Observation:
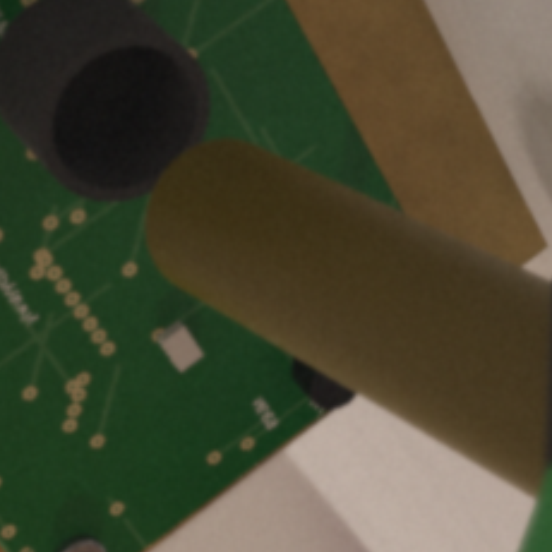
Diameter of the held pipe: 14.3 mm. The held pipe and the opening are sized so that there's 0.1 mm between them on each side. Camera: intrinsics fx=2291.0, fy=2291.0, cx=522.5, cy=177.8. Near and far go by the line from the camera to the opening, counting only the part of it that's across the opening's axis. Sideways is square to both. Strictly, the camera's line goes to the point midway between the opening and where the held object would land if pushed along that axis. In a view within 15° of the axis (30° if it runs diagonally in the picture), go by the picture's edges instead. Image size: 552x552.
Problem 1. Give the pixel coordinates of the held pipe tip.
(218, 216)
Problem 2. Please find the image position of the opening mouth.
(126, 118)
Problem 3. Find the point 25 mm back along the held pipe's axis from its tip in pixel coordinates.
(361, 291)
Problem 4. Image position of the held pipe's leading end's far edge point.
(268, 263)
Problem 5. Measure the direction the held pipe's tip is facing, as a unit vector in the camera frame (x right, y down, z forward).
[-0.57, -0.23, 0.79]
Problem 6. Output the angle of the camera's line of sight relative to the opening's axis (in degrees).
32.7
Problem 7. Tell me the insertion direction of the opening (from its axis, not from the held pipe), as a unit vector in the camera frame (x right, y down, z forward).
[-0.52, -0.40, 0.75]
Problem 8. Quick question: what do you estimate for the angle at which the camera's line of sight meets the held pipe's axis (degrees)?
31.1
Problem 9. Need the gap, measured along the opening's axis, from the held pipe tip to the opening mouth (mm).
17.2
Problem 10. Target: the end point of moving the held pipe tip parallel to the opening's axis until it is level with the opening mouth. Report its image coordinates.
(142, 141)
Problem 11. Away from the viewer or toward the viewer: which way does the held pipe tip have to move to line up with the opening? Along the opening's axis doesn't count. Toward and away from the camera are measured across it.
Toward
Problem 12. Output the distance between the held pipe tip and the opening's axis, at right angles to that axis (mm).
3.1
